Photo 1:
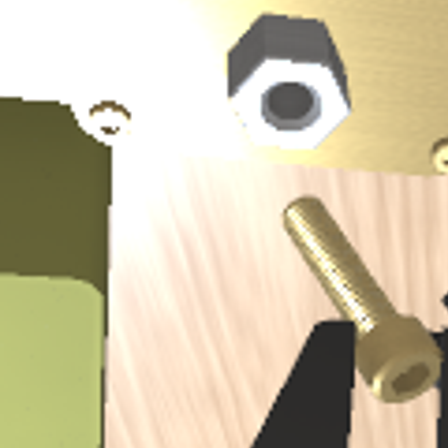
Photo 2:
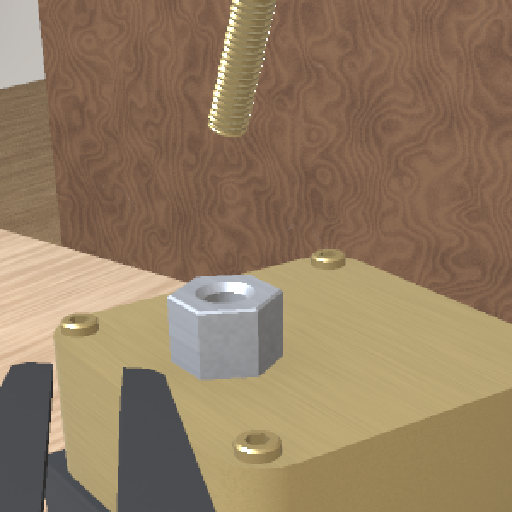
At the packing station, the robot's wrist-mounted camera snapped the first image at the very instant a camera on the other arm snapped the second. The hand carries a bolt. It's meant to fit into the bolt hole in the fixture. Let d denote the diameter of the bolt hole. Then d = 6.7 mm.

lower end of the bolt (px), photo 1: (301, 212)
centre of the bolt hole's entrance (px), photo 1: (291, 106)
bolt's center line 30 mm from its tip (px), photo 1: (408, 374)
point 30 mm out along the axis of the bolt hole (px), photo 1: (305, 250)
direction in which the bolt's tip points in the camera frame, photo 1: [-0.49, -0.69, 0.53]
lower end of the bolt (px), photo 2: (227, 127)
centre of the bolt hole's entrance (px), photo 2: (224, 292)
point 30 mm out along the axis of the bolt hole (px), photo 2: (217, 92)
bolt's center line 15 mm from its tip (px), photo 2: (248, 28)
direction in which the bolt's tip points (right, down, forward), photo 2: [-0.16, 0.73, 0.67]
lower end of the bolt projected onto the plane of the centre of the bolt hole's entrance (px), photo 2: (232, 289)
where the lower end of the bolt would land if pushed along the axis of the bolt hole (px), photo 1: (289, 96)

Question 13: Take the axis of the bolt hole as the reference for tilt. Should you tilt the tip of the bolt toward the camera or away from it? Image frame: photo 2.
toward

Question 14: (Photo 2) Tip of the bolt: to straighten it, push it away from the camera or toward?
Toward

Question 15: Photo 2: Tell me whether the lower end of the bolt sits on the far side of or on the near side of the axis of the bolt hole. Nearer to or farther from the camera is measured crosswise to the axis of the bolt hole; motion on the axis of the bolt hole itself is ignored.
far side

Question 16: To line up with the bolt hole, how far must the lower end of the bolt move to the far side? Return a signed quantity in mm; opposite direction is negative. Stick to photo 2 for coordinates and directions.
-1

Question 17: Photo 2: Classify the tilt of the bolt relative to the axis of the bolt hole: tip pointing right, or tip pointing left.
left

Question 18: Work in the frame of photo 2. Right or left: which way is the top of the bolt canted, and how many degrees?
Right, 12.6 degrees
